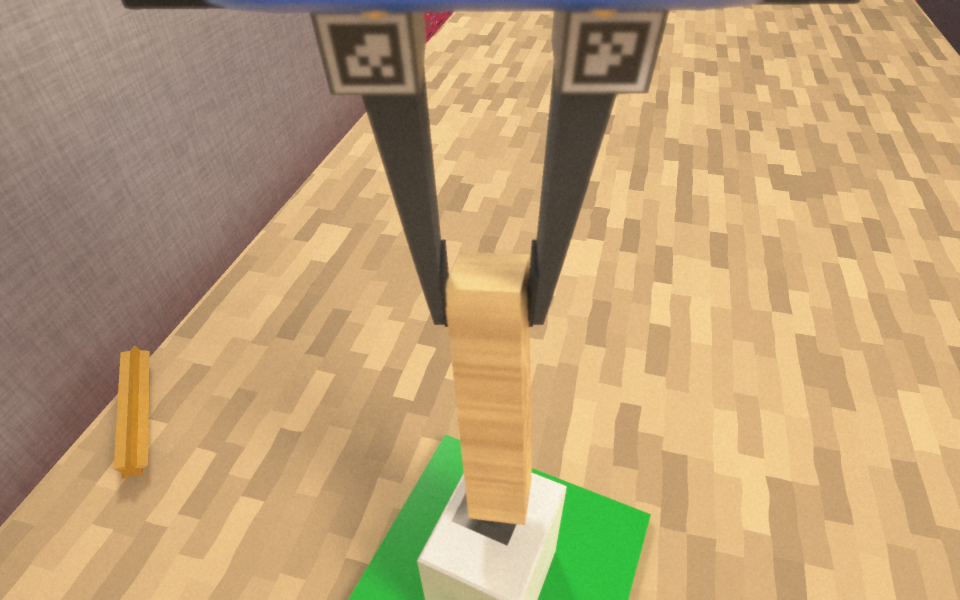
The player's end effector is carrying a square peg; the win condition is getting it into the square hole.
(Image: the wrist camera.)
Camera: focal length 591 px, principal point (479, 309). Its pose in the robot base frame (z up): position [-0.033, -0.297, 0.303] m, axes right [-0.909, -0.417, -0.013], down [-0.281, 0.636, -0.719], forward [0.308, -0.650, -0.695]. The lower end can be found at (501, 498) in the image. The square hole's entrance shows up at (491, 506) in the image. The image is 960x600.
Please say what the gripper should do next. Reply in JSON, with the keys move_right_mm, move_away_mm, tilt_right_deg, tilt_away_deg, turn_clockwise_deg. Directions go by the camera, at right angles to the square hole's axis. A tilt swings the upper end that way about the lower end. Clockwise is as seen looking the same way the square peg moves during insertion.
{"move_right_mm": -4.0, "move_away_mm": 2.8, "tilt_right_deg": 3, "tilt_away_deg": -10, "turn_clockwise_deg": 14}
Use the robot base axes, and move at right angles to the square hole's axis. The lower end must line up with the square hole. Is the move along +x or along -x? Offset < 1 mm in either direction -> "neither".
+x
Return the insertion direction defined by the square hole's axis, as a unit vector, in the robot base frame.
[0.00, 0.00, -1.00]
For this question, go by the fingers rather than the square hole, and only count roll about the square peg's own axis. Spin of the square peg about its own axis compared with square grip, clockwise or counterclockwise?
clockwise
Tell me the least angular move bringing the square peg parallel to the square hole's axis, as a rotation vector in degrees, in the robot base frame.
[-8, -6, 0]
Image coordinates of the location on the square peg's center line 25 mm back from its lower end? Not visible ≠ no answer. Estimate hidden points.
(498, 455)
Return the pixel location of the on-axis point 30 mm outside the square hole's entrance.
(491, 468)
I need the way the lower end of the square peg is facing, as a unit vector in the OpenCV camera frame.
[0.06, 0.83, 0.56]
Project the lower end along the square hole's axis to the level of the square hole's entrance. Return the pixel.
(500, 513)
